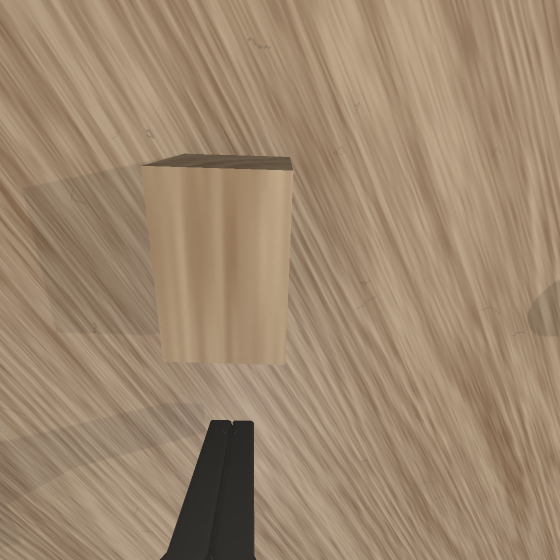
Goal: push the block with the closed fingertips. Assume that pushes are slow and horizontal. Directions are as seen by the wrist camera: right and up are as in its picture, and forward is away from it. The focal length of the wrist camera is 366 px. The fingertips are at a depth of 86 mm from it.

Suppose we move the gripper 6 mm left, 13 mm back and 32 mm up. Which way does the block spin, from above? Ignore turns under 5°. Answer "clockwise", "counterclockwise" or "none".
clockwise

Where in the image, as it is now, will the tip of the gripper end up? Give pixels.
(196, 306)

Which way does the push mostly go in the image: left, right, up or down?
up

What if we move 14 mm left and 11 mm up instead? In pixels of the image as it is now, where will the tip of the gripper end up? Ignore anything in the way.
(173, 387)
